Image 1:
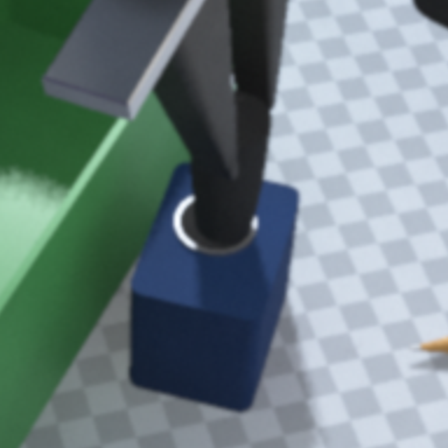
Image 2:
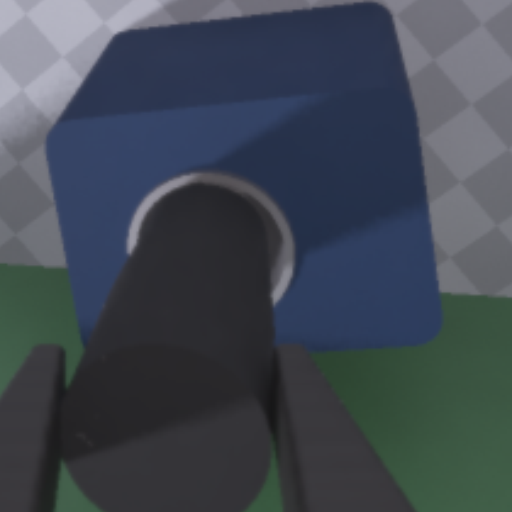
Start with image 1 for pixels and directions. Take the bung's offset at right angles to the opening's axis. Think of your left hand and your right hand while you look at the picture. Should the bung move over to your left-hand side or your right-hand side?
It should move over to the left-hand side.
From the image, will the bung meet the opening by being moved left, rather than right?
Yes
